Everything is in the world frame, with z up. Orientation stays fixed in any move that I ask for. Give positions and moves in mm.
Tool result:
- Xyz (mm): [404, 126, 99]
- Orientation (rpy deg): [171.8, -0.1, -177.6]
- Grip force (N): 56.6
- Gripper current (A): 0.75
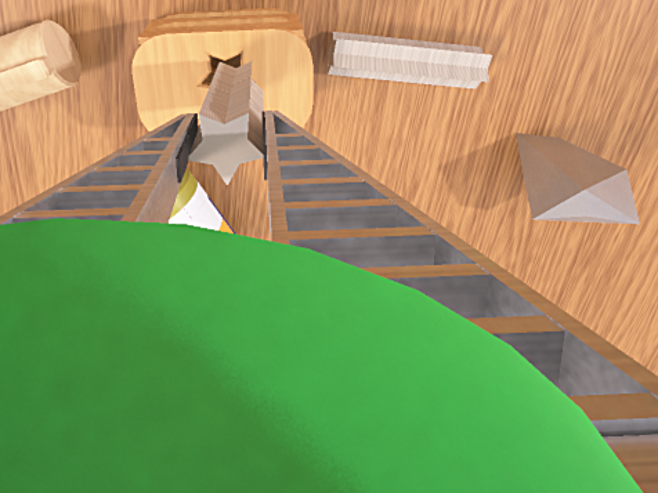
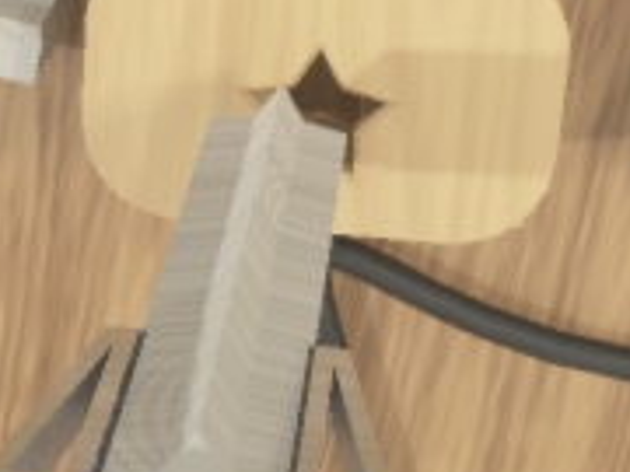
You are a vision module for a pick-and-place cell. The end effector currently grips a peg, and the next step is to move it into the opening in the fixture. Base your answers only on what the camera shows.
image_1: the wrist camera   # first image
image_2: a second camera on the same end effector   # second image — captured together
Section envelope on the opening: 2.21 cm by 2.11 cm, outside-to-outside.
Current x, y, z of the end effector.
[404, 126, 99]
